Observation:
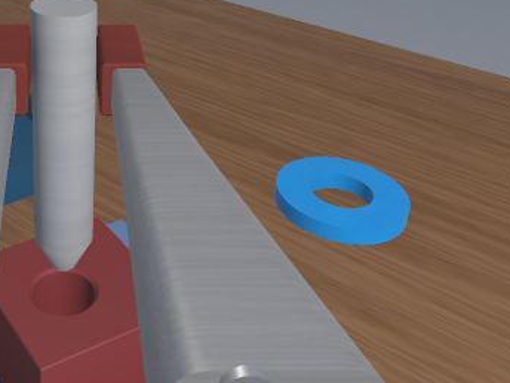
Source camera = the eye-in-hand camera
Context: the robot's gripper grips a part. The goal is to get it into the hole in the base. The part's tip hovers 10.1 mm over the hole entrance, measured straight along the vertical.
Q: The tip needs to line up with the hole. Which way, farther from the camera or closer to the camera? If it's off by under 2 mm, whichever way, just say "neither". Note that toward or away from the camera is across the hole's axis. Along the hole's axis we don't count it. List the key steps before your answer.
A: Tip at (63, 263), hole at (63, 290)
Gap along the axis ≈ 10.1 mm
Pushed straight in, it lands at (63, 292)
Its miss has a component of 1.9 px closer to the camera
Scale that way ≈ 2.54 px/mm
Offset = 1.9 / 2.54 = 0.7 mm
Answer: neither

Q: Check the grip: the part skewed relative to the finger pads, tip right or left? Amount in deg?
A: 0°

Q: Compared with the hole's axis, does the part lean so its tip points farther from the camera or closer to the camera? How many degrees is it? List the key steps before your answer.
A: Tip at (63, 263)
50 mm back along its center line: (63, 98)
If it were straight, that would be at (63, 98)
The difference has a component of 0.0 px closer to the camera
At about 1.89 px/mm, that's 0.0 / 1.89 = 0.0 mm
Its upper end leans asin(0.0 / 50) = 0° that way
Answer: 0°

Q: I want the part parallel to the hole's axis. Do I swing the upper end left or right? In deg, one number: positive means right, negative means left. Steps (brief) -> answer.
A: Tip at (63, 263)
50 mm back along its center line: (63, 98)
If it were straight, that would be at (63, 98)
The difference has a component of 0.0 px right
At about 4.11 px/mm, that's 0.0 / 4.11 = 0.0 mm
Its upper end leans asin(0.0 / 50) = 0° that way
Answer: 0
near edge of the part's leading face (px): (63, 270)
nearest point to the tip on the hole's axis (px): (63, 261)
